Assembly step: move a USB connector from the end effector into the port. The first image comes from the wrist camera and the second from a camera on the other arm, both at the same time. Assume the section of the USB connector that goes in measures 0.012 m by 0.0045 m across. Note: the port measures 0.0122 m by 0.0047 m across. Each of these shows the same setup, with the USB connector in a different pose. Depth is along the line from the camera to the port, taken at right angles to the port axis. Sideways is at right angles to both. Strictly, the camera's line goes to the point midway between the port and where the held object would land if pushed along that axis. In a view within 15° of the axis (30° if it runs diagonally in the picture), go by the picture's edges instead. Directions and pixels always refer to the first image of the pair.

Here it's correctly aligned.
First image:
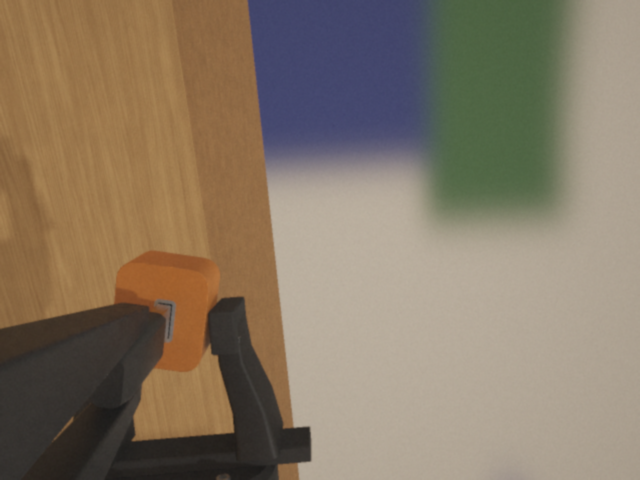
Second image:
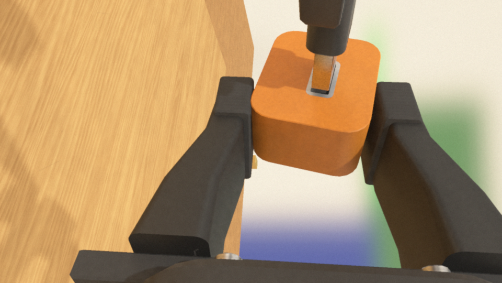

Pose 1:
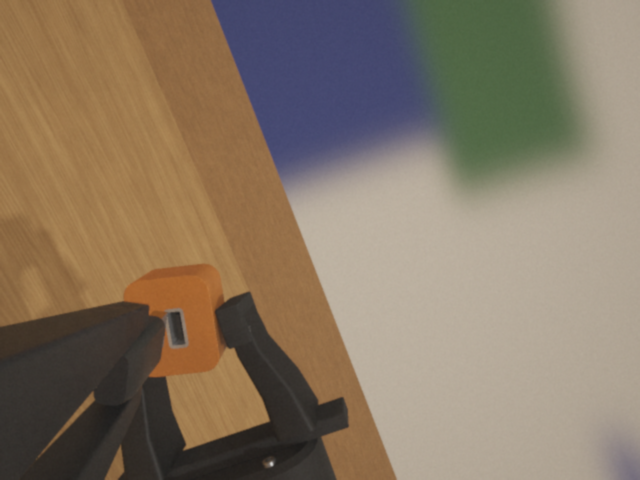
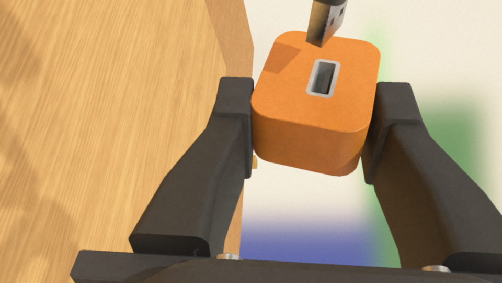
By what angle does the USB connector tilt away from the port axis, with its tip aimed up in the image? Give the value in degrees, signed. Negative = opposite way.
-4
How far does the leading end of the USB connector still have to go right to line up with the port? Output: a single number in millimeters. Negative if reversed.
2.2
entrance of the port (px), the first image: [176, 328]
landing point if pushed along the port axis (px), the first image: [169, 318]

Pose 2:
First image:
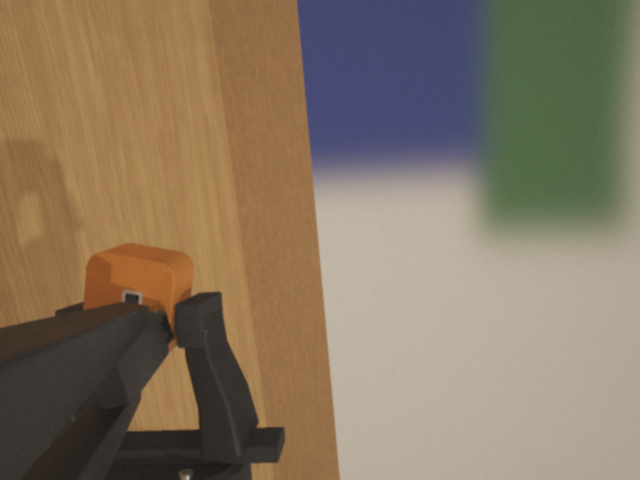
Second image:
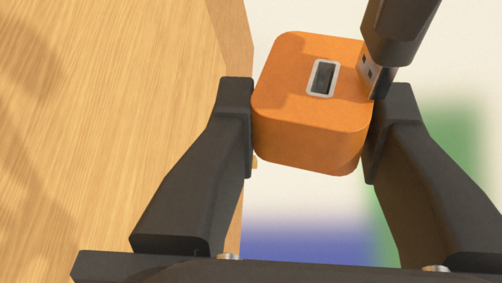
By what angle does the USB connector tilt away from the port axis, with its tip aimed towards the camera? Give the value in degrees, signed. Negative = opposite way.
-4
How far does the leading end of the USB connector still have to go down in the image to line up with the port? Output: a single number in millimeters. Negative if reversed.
-8.8
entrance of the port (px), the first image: [130, 311]
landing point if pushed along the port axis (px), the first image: [164, 320]

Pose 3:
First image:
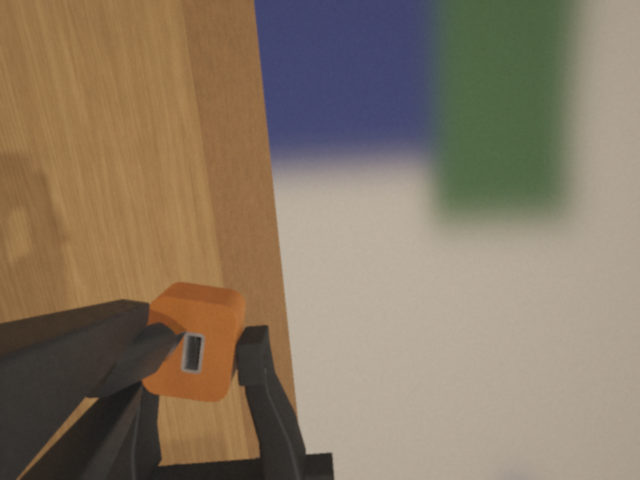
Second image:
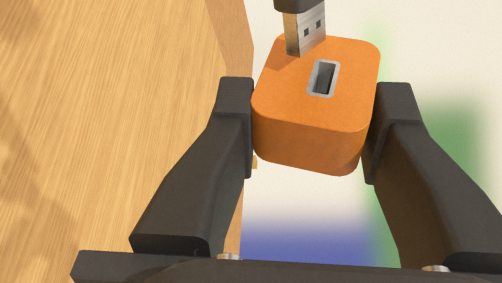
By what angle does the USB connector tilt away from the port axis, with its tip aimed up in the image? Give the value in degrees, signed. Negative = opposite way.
-12
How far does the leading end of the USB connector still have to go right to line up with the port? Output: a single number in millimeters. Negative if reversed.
5.1
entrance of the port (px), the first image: [192, 353]
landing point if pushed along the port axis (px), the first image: [176, 336]

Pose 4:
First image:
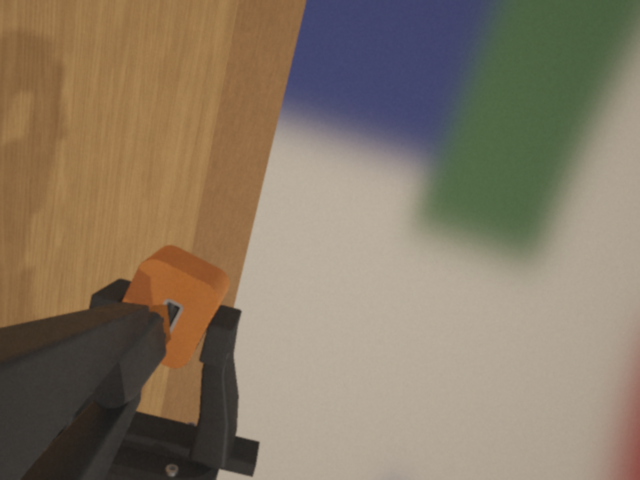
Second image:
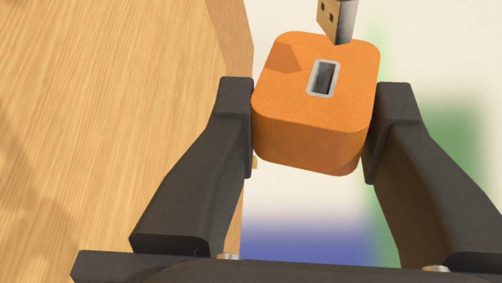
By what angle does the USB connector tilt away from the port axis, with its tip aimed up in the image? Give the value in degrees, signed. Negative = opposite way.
-4
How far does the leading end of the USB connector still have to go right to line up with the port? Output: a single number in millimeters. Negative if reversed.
-2.5
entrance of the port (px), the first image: [167, 318]
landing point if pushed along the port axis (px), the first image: [173, 308]
